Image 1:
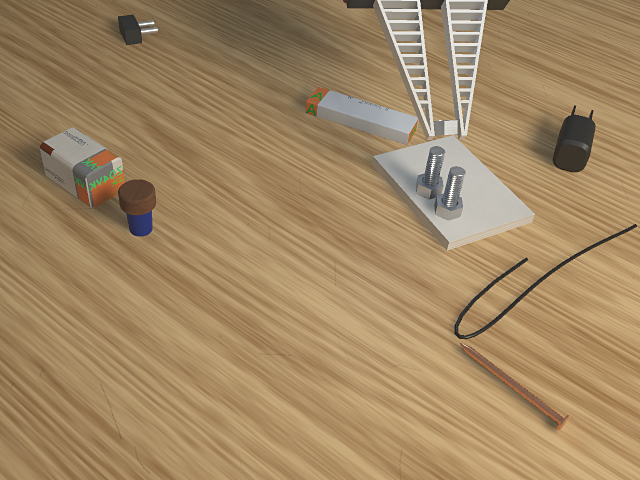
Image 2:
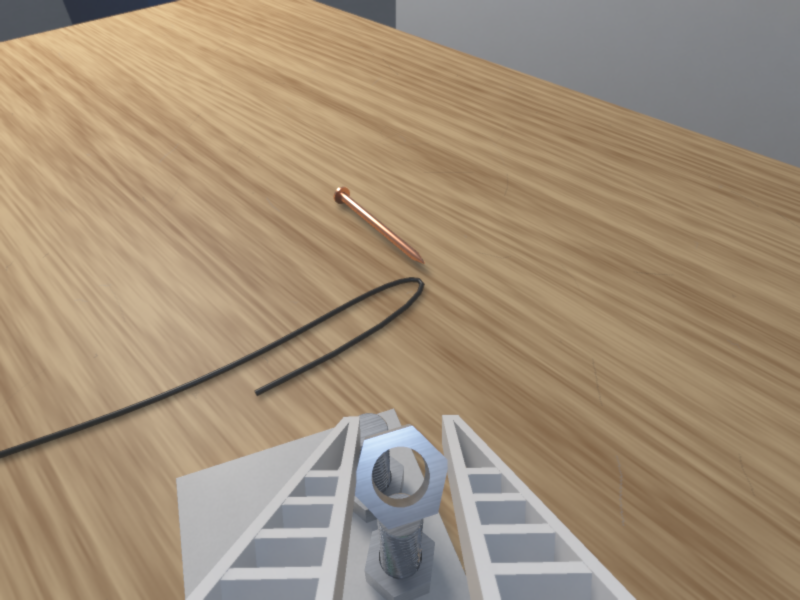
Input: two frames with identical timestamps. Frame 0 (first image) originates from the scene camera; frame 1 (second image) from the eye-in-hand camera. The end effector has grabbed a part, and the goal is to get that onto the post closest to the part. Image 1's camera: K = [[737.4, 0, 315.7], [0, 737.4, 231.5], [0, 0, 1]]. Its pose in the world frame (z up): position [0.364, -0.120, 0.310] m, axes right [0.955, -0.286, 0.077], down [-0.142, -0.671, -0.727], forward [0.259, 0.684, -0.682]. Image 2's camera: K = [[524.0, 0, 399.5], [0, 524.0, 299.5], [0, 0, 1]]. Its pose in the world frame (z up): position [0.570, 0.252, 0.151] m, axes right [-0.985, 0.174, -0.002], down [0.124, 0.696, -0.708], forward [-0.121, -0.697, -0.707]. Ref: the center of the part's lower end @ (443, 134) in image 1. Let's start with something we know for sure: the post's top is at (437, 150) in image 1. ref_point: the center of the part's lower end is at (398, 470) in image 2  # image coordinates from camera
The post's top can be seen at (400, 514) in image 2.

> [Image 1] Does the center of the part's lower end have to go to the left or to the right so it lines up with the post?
Left
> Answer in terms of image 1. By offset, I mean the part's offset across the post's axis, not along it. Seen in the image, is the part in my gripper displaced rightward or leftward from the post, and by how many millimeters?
Rightward, 1 mm
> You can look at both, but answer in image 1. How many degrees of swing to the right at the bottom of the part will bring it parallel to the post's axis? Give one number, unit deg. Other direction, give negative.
-15
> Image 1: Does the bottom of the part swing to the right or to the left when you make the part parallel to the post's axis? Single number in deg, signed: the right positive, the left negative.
-15
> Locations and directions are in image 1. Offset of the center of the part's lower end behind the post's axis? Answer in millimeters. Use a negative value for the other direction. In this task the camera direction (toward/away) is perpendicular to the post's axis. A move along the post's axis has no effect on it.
-3
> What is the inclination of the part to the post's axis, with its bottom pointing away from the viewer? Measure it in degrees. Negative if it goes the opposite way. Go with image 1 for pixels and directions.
-31
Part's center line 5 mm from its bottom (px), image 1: (443, 126)
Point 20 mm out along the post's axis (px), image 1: (443, 123)
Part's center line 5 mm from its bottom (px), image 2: (399, 474)
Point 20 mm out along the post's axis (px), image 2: (400, 469)
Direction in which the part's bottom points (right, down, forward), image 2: [-0.05, 0.19, 0.98]
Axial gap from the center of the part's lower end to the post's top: 14 mm
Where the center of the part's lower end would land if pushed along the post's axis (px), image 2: (398, 501)
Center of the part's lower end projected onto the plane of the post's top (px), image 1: (439, 153)
